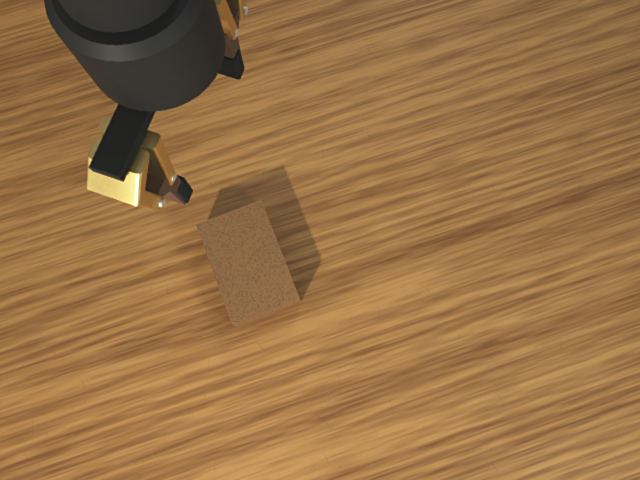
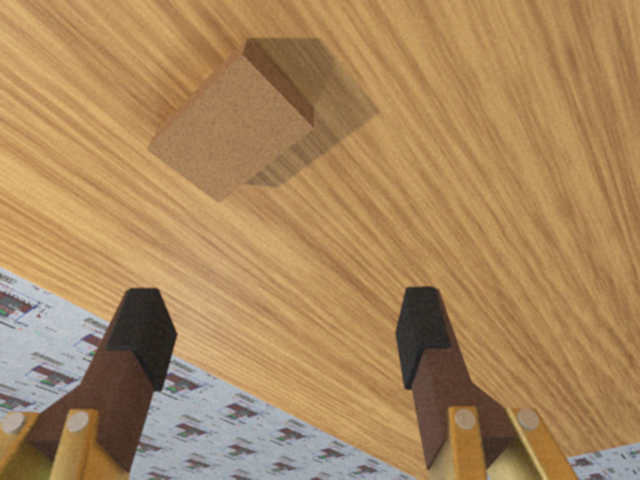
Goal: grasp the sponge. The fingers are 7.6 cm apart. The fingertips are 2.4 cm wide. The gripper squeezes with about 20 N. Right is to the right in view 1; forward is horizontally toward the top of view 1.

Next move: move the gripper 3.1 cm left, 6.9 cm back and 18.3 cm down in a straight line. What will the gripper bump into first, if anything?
The sponge
